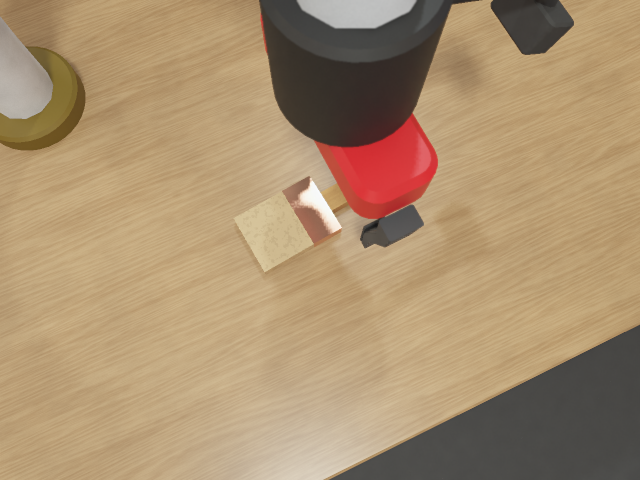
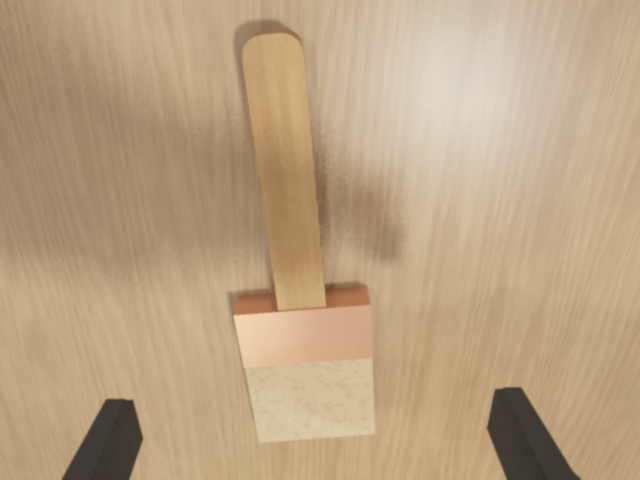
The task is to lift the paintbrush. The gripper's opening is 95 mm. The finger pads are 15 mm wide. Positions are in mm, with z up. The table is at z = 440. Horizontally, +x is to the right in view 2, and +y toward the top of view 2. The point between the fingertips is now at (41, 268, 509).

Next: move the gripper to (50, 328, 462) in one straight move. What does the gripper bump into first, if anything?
Nothing
